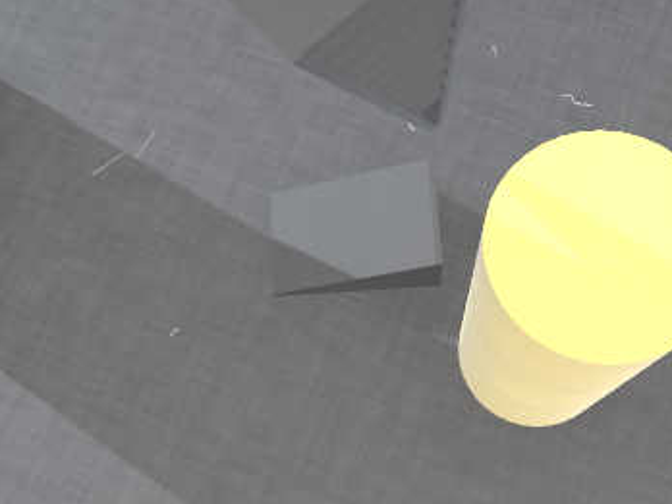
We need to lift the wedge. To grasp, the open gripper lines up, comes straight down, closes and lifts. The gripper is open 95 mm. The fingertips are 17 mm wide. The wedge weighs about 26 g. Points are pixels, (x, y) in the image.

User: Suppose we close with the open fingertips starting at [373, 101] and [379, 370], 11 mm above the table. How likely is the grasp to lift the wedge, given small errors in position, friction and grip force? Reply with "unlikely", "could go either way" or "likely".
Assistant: likely
